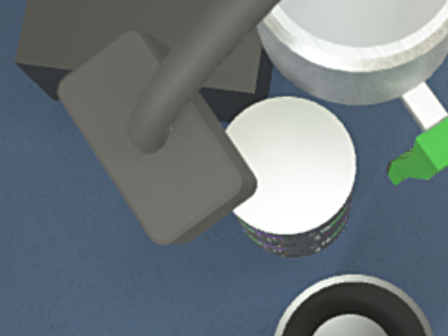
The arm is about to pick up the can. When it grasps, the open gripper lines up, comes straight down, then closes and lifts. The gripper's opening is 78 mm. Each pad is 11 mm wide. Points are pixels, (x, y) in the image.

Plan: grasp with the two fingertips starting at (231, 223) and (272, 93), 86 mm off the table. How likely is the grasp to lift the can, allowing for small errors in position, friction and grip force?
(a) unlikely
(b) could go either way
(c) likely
b
